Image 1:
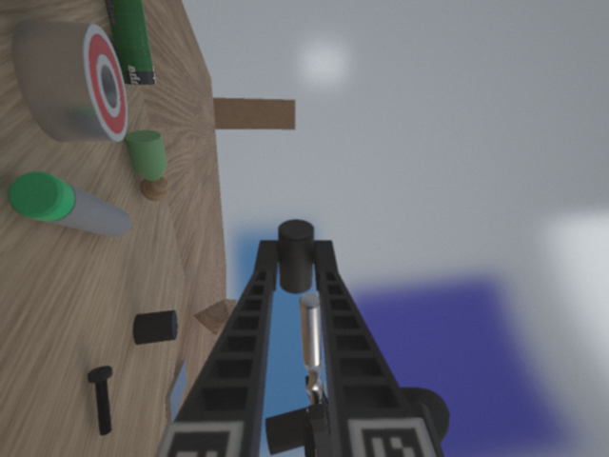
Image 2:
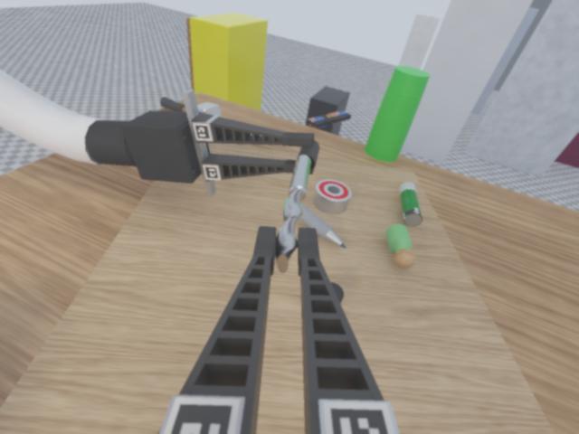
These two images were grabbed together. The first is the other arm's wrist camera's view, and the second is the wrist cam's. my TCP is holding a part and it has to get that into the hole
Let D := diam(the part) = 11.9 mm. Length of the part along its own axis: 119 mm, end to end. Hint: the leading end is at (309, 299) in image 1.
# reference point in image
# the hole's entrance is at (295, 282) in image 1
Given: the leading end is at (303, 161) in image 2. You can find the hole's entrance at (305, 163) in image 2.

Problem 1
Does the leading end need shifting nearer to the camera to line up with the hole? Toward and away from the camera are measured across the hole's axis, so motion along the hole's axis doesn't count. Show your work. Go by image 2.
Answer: Image 2: leading end at (303, 161), hole at (305, 163)
Image 1: leading end at (309, 299), hole at (295, 282)
Let g be the gap along the axis, d the offset away from image 2's camera, and s the offset to the right in image 2
s ≈ -2.2 mm
In image 2 it looks -0.9 mm out along the axis: 0.47 g + 0.89 d + 0.01 s = -0.9
In image 1 it looks 8.8 mm out along the axis: 0.76 g + 0.19 d - 0.62 s = 8.8
Solving: g = 11.6 mm, d = -7.1 mm
Final answer: No

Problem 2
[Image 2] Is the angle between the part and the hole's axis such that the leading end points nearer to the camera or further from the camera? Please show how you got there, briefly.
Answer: Leading end at (303, 161)
50 mm back along its center line: (297, 191)
If it were straight, that would be at (292, 195)
The difference has a component of 4.6 px nearer to the camera
At about 1.27 px/mm, that's 4.6 / 1.27 = 3.6 mm
Its rear end leans asin(3.6 / 50) = 4° that way, so its leading end points further from the camera
Final answer: Further
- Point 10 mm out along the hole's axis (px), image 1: (295, 297)
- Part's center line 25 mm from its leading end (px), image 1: (311, 329)
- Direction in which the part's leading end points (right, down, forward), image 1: [-0.04, -0.82, -0.57]
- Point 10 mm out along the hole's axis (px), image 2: (304, 169)
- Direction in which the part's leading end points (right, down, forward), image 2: [0.12, -0.55, 0.83]
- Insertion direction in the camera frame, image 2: [0.18, -0.59, 0.78]
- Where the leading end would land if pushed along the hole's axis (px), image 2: (305, 155)
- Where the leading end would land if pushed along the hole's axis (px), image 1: (310, 282)

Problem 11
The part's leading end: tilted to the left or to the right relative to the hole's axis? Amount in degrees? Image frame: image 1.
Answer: 3° left
